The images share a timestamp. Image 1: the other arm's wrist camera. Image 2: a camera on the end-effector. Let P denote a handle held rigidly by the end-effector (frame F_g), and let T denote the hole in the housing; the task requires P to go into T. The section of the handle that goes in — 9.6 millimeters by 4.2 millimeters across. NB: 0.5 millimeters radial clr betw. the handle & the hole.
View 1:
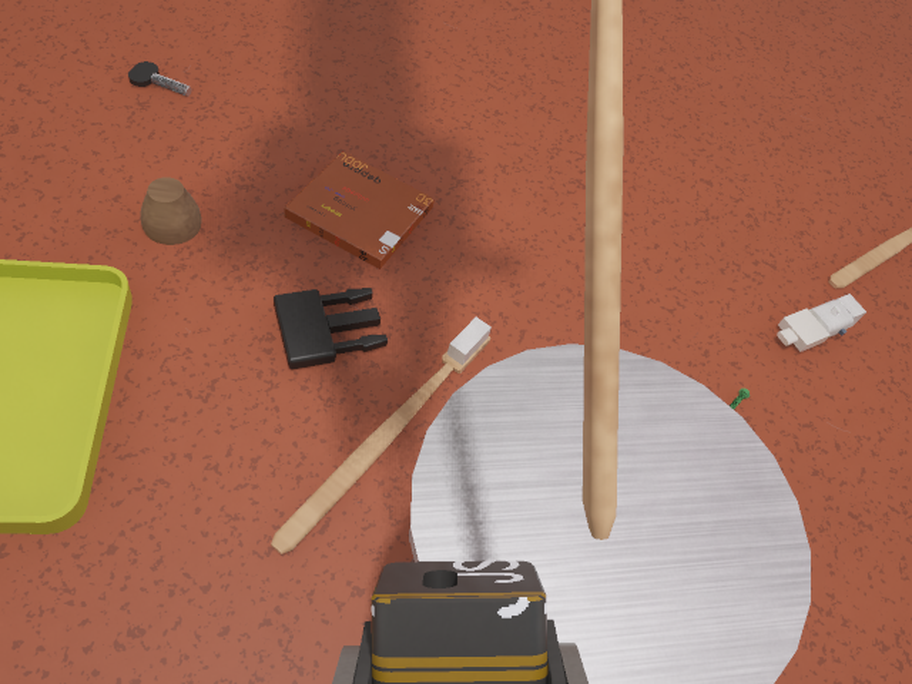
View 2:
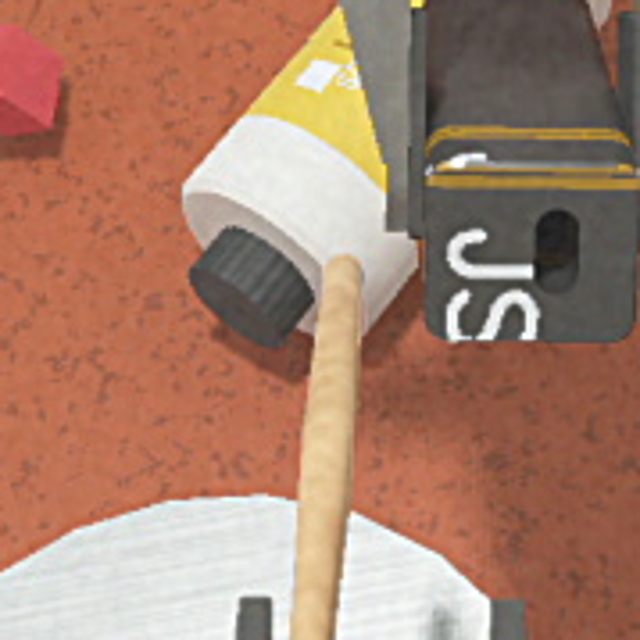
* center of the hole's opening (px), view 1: [440, 578]
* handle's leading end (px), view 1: [598, 532]
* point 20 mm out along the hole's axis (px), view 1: [438, 445]
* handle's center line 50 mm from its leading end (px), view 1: [603, 199]
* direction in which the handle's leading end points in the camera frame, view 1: [0.01, 0.99, 0.16]
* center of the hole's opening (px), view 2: [556, 252]
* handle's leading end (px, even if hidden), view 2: [343, 287]
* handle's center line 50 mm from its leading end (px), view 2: [330, 432]
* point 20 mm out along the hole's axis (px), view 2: [570, 332]
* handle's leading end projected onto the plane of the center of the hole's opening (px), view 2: [345, 263]
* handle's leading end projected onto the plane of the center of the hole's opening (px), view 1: [599, 574]
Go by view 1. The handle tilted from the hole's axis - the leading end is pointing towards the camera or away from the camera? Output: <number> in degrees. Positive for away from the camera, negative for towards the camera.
11
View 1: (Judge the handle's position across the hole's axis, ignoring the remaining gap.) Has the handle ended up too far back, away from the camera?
Yes
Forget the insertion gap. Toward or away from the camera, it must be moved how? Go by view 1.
Toward the camera
